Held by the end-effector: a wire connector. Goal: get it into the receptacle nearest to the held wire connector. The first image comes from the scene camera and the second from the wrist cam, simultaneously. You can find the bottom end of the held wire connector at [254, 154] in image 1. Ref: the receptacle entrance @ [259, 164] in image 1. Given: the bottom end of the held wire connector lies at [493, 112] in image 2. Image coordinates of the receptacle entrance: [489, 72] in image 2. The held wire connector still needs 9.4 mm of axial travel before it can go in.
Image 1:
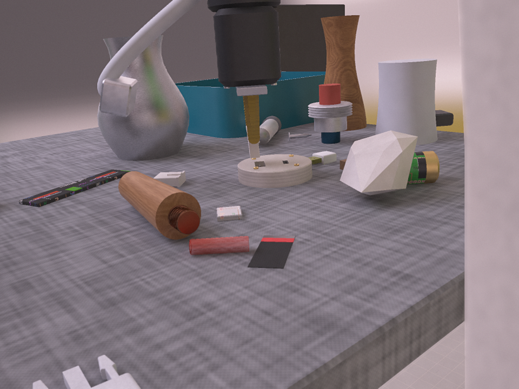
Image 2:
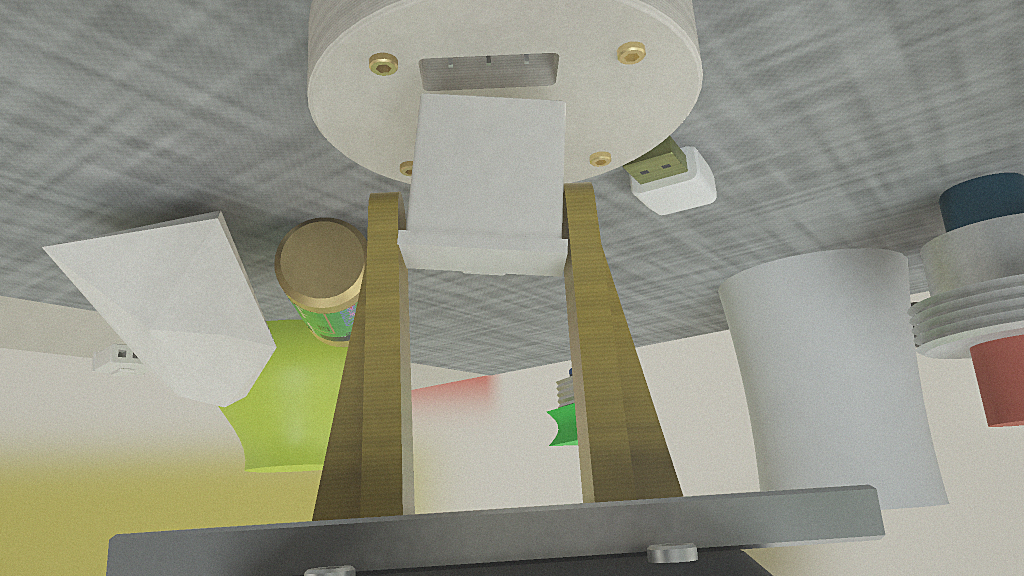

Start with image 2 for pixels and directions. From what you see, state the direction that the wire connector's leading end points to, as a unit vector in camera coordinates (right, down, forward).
[0.05, -0.94, 0.33]

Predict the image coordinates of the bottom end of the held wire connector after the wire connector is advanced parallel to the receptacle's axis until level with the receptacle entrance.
[489, 56]

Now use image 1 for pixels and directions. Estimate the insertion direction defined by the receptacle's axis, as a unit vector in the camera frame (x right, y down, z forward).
[0.07, 0.95, 0.29]

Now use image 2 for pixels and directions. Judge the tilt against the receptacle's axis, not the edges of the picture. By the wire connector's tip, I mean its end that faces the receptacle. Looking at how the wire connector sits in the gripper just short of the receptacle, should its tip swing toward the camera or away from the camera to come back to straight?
Its tip should swing 2.9° toward the camera.

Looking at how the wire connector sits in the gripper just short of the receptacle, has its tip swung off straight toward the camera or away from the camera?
Its tip has swung 2.9° away from the camera.

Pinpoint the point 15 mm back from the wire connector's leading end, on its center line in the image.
[487, 203]

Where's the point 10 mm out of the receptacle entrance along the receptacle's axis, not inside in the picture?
[492, 129]

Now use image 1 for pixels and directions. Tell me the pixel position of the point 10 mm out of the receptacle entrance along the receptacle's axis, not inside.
[259, 153]

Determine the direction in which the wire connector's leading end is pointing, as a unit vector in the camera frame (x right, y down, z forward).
[0.11, 0.91, 0.40]

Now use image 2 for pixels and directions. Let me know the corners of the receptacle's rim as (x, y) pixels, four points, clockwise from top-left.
[417, 58], [559, 52], [555, 85], [423, 91]

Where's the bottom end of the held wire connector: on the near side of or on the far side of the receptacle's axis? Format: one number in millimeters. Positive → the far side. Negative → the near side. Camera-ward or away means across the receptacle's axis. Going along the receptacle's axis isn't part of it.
-4

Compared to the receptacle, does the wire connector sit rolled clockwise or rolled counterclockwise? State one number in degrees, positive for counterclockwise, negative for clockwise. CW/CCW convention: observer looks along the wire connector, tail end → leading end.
0.0

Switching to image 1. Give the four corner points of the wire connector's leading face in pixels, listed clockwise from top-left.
[249, 151], [258, 149], [260, 157], [250, 158]

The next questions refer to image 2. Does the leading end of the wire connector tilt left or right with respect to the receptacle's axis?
Right

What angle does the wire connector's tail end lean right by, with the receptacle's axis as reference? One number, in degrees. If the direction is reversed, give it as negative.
-6.6

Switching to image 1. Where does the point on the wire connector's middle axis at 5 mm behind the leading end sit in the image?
[253, 148]

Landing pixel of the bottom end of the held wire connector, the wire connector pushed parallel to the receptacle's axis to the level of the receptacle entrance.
[255, 164]

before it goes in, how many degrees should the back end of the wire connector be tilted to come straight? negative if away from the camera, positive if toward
-6.8°

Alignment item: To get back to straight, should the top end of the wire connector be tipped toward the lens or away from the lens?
The top end should be tipped 6.8° away from the lens.
